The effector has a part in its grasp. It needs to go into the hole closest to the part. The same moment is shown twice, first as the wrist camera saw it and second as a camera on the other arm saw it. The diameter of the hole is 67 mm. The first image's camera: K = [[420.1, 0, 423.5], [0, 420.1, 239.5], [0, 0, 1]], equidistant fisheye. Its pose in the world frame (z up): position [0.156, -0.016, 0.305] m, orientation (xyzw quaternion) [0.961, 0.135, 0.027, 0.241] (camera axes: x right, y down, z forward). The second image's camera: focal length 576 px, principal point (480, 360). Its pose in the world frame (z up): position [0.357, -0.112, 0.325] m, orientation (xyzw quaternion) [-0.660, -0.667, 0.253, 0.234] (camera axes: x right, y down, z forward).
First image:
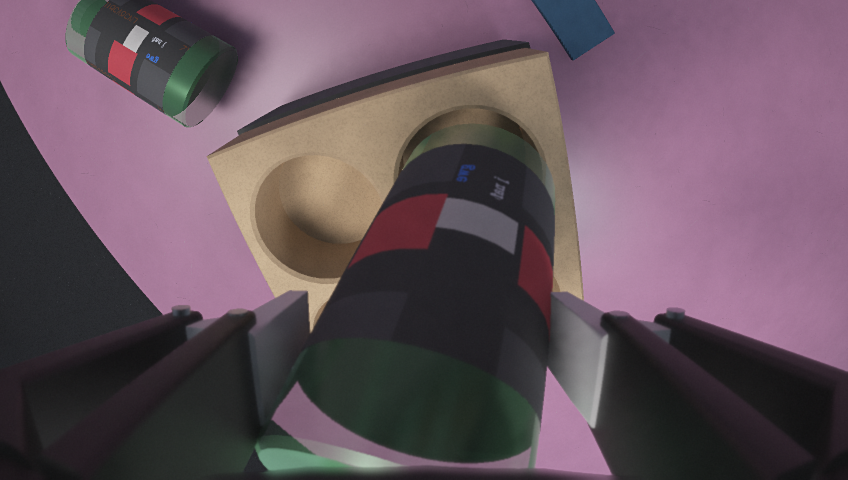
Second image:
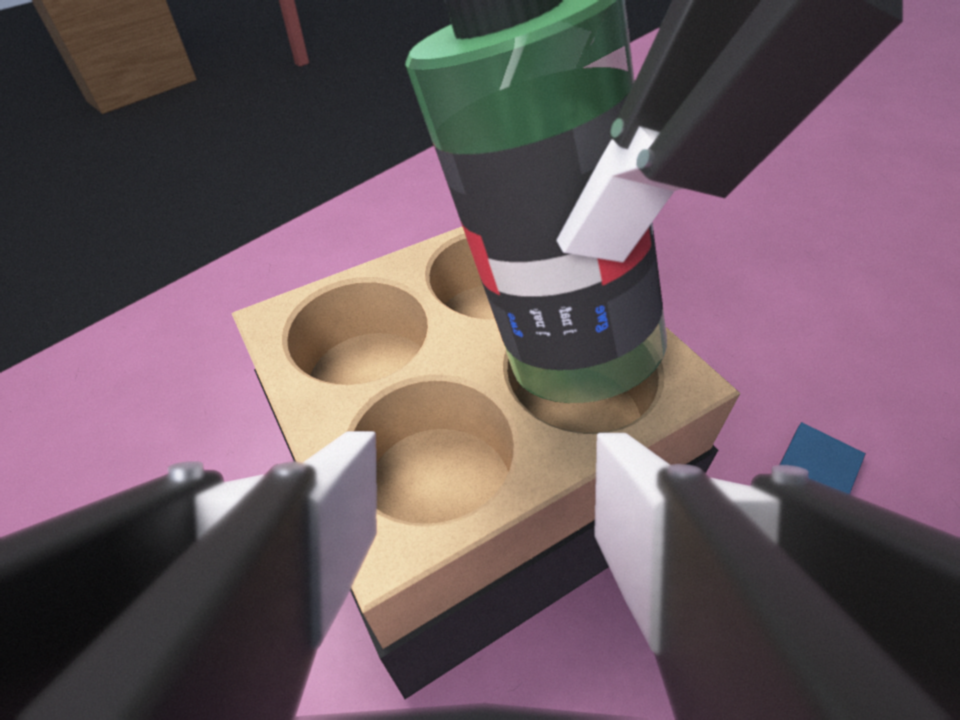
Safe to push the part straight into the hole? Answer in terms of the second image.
No. Tilt the part's back end 17.9° right and 6.4° closer to the camera, pivoting on its leading end. Move the part 0.9 mm left and 1.5 mm farther from the camera. Then slide it straight in.
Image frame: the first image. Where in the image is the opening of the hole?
(471, 182)
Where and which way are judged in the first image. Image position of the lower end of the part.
(478, 191)
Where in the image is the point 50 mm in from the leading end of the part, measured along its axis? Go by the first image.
(455, 273)
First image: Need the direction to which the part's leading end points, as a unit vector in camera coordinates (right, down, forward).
[0.25, -0.63, 0.73]
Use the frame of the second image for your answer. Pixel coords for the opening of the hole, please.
(582, 366)
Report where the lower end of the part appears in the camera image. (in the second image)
(587, 351)
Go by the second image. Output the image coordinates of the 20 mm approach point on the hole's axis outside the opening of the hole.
(588, 336)
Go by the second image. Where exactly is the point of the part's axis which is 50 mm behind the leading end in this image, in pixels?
(563, 250)
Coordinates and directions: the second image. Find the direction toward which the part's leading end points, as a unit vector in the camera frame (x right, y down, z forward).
[0.29, 0.74, 0.60]
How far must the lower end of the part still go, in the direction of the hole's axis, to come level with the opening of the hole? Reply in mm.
12.1 mm
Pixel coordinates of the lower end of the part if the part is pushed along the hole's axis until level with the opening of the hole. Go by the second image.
(584, 369)
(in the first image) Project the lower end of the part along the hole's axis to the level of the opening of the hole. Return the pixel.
(475, 182)
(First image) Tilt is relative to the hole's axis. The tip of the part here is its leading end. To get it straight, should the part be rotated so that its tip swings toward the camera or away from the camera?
Away from the camera
